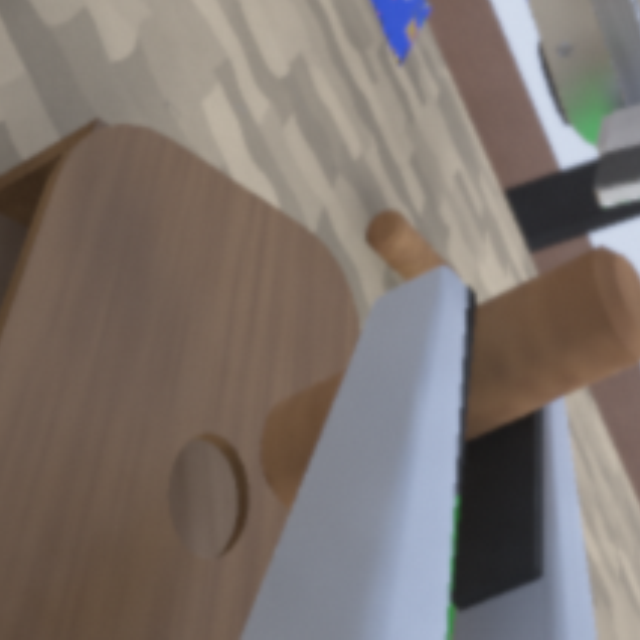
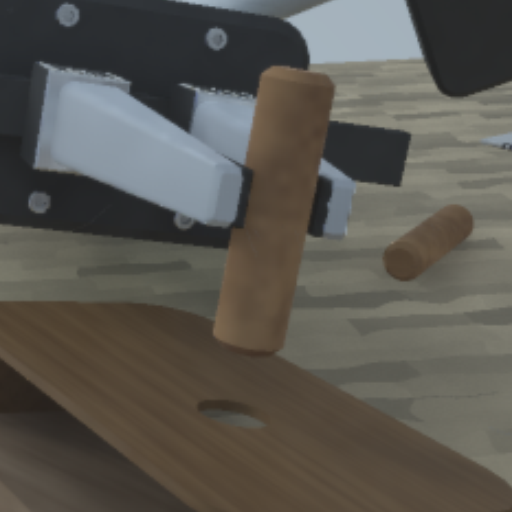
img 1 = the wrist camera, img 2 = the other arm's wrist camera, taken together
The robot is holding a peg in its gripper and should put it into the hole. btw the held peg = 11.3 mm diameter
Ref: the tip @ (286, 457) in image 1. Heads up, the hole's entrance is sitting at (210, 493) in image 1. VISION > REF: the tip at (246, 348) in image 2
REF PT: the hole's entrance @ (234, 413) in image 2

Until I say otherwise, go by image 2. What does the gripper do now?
It's lined up and straight, so push it straight in.
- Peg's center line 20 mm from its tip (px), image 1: (437, 387)
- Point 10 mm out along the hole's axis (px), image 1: (281, 460)
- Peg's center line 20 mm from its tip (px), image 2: (270, 225)
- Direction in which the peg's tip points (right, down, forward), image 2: [-0.16, 0.96, 0.21]
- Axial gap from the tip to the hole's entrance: 10.8 mm
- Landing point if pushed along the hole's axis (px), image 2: (234, 413)
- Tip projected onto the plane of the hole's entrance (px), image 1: (210, 493)
